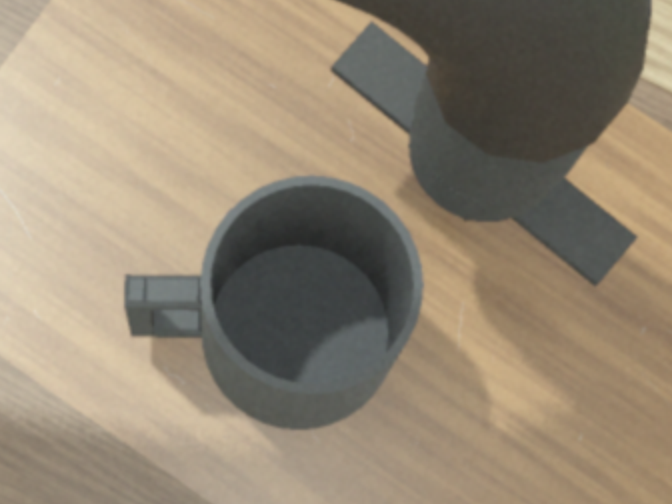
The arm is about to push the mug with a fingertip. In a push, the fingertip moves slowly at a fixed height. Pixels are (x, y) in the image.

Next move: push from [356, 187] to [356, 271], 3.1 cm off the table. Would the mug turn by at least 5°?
Yes.

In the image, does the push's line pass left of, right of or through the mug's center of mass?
Right of it

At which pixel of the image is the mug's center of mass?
[287, 314]

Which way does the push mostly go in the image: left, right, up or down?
down
